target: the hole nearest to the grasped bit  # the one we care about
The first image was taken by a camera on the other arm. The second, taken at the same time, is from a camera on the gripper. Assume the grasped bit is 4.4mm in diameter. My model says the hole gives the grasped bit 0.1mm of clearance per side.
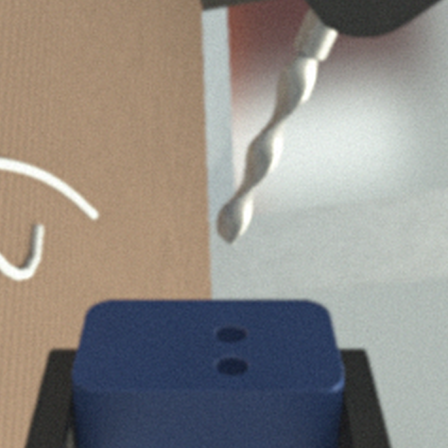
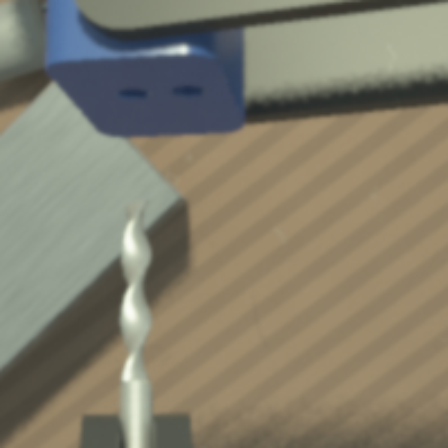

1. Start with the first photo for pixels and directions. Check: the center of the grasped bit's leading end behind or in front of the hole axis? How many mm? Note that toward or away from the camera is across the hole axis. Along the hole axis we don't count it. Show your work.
The first photo: leading end at (224, 235), hole at (230, 332)
The second photo: leading end at (136, 205), hole at (133, 94)
Let g be the gap along the axis, d the offset away from the first photo's camera, and s the offset to the right in the first photo
s ≈ -1.0 mm
In the first photo it looks 13.7 mm out along the axis: 0.84 g + 0.54 d = 13.7
In the second photo it looks 0.8 mm across the axis (right is positive): -0.98 d - 0.2 s = 0.8
Solving: g = 16.7 mm, d = -0.6 mm
=> In front, 0.6 mm
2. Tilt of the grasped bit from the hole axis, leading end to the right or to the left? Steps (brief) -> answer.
Leading end at (224, 235)
30 mm back along its center line: (311, 46)
If it were straight, that would be at (226, 25)
The difference has a component of 84.4 px to the right
At about 7.95 px/mm, that's 84.4 / 7.95 = 10.6 mm
Its back end leans asin(10.6 / 30) = 21° that way, so its leading end points to the left
=> Left
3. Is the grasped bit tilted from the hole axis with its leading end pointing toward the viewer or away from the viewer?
Away
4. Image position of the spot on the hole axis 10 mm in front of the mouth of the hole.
(231, 275)
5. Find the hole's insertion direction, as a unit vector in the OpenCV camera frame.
[0.00, 0.89, 0.46]
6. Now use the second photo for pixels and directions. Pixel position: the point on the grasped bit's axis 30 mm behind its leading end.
(136, 390)
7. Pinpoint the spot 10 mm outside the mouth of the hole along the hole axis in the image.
(131, 159)
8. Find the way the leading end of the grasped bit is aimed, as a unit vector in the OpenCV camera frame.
[0.00, -0.87, 0.50]
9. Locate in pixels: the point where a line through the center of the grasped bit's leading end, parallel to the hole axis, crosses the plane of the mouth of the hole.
(138, 96)
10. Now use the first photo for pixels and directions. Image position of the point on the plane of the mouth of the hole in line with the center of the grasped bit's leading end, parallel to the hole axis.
(223, 334)
